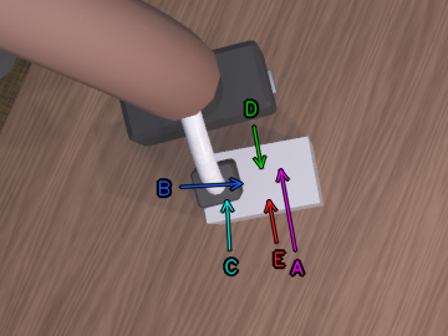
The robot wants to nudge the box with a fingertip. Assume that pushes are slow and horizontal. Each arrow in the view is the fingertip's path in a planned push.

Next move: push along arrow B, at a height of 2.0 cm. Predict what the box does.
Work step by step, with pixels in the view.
The push goes from (181, 186) to (241, 183).
In the view, it goes mostly right.
The center of mass is at (262, 182).
The push's line passes through the center of mass.
Pushing right, through the center of mass, slides it with almost no turn.
Answer: It slides along with almost no turn.
